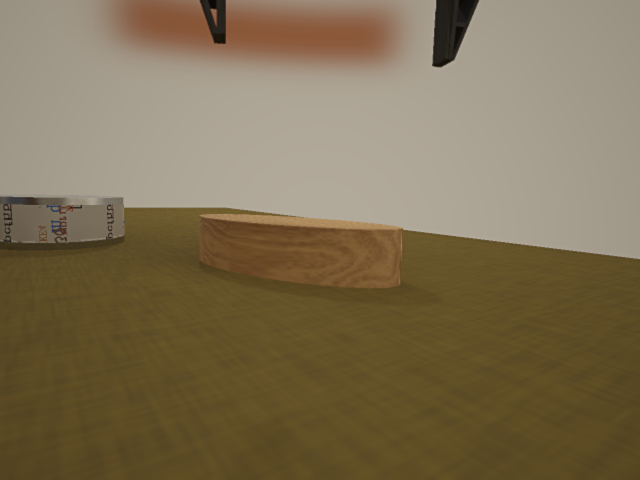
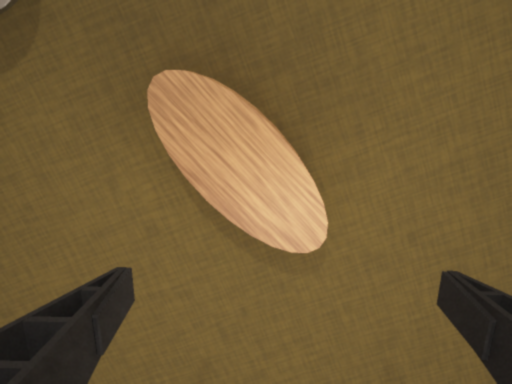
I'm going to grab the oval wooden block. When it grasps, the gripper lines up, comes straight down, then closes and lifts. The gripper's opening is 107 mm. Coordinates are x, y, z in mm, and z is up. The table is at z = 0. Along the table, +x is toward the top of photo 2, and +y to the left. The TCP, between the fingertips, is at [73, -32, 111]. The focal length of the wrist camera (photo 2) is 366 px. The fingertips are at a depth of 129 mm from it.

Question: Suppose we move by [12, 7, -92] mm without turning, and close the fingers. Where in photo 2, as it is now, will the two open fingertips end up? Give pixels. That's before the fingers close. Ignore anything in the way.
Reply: [171, 184] and [354, 185]

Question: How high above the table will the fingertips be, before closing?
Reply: 19 mm

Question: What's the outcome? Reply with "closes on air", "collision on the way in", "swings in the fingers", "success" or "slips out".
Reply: success

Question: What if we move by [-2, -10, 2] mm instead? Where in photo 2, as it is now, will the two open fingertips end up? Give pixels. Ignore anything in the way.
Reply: [160, 291] and [468, 295]

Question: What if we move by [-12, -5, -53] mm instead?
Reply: [180, 249] and [395, 252]

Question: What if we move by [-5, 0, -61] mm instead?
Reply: [173, 230] and [381, 232]

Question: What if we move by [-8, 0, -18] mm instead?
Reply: [150, 279] and [415, 282]
